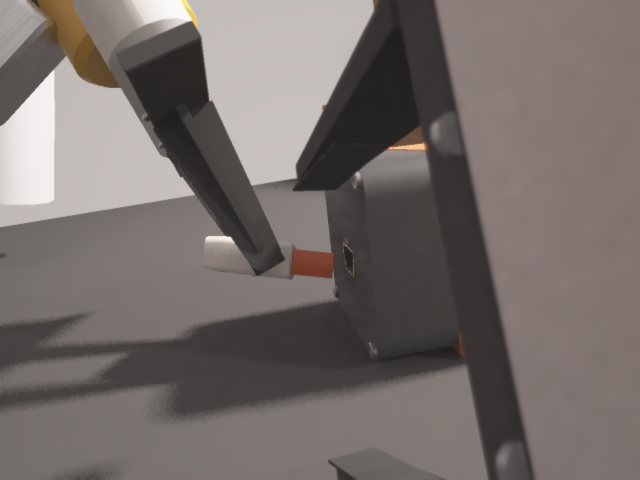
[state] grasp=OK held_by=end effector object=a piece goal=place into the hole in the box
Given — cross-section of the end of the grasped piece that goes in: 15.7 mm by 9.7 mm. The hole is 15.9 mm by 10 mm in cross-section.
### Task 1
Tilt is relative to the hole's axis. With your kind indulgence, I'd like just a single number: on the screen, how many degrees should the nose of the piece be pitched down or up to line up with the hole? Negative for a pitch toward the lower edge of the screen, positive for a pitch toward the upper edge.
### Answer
+14.9°
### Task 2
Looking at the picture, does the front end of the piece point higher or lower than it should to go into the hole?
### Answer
lower
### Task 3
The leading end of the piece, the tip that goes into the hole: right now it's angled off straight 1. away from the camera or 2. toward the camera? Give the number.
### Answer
2
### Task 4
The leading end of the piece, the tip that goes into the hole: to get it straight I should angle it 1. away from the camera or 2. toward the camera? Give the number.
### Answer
1
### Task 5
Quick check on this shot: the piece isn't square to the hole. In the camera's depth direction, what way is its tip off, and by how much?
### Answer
Toward the camera, 8.7°
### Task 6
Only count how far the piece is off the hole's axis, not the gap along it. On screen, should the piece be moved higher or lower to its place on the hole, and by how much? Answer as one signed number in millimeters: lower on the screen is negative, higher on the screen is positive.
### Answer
+1.8 mm
